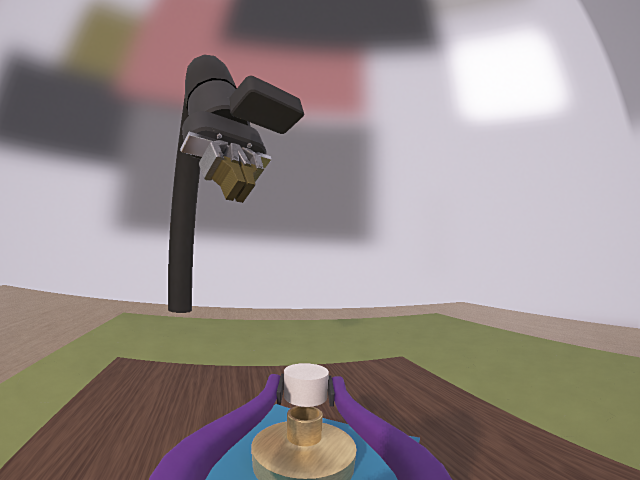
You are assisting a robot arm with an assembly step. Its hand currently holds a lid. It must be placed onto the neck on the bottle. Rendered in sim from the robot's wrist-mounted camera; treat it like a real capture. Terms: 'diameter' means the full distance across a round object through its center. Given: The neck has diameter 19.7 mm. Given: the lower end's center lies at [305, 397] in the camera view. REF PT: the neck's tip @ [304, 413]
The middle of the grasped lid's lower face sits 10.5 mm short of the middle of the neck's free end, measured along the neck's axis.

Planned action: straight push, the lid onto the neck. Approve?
Yes. It's lined up and straight, so slide it straight on.
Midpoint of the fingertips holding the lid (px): [306, 380]
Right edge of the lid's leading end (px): [327, 397]
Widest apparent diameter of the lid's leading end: 43 px
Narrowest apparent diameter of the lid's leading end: 19 px
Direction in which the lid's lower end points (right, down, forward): [-0.04, 1.00, -0.05]
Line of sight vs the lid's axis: 63°
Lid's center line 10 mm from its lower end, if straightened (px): [306, 380]
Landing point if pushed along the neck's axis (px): [305, 413]
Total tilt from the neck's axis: 0°
